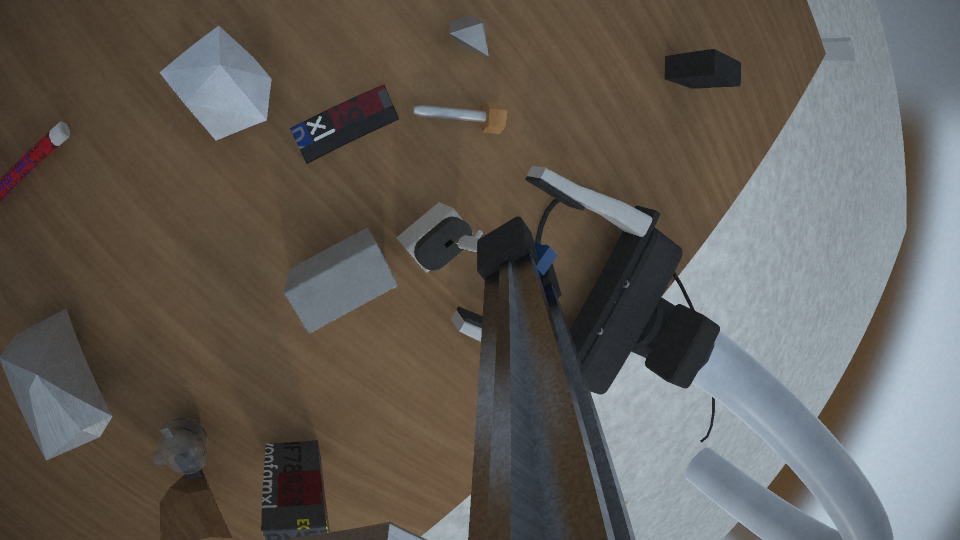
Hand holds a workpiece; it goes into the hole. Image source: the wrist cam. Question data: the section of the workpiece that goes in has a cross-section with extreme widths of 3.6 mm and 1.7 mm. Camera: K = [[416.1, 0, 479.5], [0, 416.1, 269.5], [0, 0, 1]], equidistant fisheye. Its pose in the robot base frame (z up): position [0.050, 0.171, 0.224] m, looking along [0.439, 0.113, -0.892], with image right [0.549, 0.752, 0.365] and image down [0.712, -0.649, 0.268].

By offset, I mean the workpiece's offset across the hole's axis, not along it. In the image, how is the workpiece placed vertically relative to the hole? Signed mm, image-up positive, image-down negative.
+2.4 mm
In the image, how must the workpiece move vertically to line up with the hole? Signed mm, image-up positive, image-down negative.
-2.4 mm
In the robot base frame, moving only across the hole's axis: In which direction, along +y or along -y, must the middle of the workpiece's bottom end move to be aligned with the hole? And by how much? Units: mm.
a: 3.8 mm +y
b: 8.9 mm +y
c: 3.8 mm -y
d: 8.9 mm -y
c
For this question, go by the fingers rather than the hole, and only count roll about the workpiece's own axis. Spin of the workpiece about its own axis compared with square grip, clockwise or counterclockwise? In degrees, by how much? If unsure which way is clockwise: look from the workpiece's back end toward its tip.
Hard to tell from this view: probably between 16° clockwise and 17° counterclockwise. I'd look again from closer, or from another side.
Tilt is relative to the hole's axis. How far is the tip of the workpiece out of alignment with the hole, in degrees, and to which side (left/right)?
5 degrees, left
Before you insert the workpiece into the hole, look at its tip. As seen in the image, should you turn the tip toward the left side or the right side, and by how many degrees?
The right side, 5 degrees
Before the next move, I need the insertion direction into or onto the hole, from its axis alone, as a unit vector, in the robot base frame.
[0.00, 0.00, -1.00]
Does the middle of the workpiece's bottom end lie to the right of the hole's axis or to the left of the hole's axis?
Right
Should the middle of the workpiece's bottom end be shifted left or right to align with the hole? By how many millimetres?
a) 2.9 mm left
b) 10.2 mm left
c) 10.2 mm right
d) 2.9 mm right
a
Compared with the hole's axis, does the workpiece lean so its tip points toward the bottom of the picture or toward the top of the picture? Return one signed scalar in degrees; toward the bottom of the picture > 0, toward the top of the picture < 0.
6
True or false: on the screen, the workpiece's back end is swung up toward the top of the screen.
True
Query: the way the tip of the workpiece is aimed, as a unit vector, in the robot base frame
[0.03, -0.14, -0.99]
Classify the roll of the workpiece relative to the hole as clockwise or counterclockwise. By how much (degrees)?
Hard to tell from this view: probably between 16° clockwise and 17° counterclockwise. A closer look or another angle would help.
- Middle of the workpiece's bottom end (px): (459, 240)
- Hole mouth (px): (449, 243)
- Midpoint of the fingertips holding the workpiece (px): (515, 253)
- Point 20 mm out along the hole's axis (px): (462, 253)
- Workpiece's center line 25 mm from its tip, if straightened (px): (478, 253)
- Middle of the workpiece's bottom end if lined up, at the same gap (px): (453, 246)
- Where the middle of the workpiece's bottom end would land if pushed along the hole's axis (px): (454, 238)
